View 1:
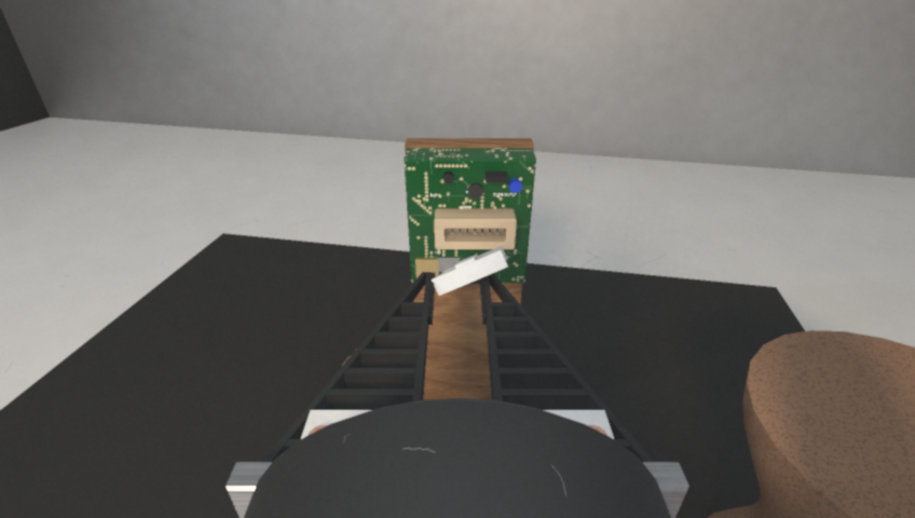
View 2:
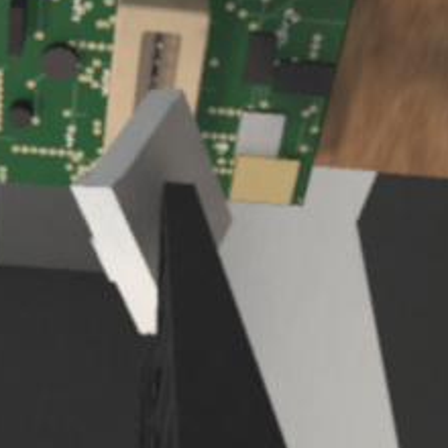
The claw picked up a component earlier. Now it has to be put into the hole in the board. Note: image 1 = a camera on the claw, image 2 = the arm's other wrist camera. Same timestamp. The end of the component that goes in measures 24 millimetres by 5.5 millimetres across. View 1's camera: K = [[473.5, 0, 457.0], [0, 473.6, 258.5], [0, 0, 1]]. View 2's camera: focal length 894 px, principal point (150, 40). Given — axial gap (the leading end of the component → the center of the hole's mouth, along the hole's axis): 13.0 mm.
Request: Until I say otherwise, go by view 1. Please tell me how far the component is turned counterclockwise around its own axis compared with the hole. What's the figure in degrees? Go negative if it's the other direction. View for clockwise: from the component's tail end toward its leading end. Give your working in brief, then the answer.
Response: Across its leading end, its midline runs from (472, 258) to (478, 271)
Matched to the hole, that would run from (475, 257) to (475, 271)
So it's rolled about 26° counterclockwise
=> 26

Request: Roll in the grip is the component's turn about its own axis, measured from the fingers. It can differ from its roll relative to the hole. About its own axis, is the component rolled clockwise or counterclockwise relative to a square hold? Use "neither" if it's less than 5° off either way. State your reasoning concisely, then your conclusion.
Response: Across its leading end, its midline runs from (472, 258) to (478, 271)
Square in the fingers, that would run from (475, 257) to (475, 271)
So it's rolled about 24° counterclockwise
=> Counterclockwise

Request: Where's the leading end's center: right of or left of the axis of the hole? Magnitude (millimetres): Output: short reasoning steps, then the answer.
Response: Leading end at (475, 264), hole at (475, 235)
Gap along the axis ≈ 13.0 mm
Pushed straight in, it lands at (474, 247)
Its miss has a component of 1.3 px left
Scale that way ≈ 2.5 px/mm
Offset = 1.3 / 2.5 = 0.5 mm
=> 0.5 mm left

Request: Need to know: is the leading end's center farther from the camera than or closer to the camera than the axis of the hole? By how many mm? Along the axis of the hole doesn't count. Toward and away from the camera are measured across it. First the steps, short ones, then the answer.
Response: View 1: leading end at (475, 264), hole at (475, 235)
View 2: leading end at (193, 156), hole at (153, 100)
Let g be the gap along the axis, d the offset away from view 1's camera, and s the offset to the right in view 1
s ≈ -0.5 mm
In view 1 it looks 11.3 mm out along the axis: 0.49 g + 0.87 d = 11.3
In view 2 it looks 5.7 mm across the axis (right is positive): 1.0 d + 0.04 s = 5.7
Solving: g = 12.9 mm, d = 5.7 mm
=> 5.7 mm farther

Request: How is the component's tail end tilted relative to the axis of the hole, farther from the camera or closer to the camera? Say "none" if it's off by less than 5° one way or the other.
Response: Closer

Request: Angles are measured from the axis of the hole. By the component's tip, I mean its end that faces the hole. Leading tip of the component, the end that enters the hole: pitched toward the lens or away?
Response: Away

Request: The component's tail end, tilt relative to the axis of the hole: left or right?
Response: Left

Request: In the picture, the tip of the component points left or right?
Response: right

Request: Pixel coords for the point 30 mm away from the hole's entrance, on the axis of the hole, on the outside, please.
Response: (477, 277)

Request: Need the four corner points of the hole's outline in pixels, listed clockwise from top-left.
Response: (444, 228), (506, 228), (505, 241), (444, 241)

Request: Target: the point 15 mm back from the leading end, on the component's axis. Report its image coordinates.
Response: (471, 270)

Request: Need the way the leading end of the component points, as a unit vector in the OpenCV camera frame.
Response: [0.14, -0.12, 0.98]

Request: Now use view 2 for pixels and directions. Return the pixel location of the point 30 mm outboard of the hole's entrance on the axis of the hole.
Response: (154, 236)

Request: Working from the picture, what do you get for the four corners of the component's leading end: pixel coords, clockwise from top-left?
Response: (149, 88), (183, 87), (234, 220), (202, 218)

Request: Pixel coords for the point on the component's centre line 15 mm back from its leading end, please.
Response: (148, 229)

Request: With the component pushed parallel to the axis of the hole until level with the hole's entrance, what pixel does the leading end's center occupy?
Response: (190, 104)

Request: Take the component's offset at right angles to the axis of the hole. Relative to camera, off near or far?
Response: Far

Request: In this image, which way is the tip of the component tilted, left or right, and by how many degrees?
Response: Right, 25 degrees

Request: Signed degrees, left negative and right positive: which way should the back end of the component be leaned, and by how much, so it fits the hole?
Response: +25°
